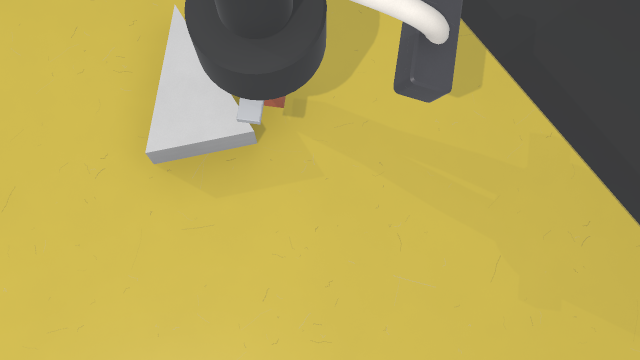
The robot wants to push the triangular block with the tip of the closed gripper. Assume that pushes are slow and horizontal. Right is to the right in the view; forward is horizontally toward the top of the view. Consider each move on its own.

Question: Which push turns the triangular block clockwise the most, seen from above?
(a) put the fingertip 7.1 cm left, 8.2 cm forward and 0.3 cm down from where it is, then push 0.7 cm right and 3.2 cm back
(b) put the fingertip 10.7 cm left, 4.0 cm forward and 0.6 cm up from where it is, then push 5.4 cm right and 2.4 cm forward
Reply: (b)

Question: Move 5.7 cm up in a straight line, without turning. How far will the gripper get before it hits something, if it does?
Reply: All the way

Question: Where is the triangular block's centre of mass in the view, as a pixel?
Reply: (194, 101)

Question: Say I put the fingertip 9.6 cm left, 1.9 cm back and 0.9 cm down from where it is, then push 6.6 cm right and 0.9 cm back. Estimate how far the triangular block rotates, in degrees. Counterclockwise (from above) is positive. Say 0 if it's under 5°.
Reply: 45

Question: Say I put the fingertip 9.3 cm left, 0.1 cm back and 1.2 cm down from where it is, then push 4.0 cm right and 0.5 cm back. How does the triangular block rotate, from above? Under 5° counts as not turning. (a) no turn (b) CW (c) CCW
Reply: a

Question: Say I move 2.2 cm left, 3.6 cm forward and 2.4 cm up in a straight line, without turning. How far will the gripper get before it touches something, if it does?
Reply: All the way

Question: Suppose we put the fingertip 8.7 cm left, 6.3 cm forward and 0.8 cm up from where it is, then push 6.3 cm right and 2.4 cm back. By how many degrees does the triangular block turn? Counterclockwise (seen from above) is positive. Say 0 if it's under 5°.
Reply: -48

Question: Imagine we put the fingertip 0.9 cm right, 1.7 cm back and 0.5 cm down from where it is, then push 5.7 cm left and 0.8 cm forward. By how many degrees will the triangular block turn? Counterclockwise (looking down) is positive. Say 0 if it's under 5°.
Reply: -34

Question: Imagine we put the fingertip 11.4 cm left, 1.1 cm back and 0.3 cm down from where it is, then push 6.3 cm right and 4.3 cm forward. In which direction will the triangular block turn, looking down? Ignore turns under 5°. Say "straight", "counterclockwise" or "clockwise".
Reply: clockwise

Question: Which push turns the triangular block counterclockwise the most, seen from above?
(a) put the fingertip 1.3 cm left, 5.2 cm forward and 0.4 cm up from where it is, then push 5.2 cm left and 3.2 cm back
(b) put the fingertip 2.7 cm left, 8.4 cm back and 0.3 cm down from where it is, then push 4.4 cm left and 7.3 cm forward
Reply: (a)
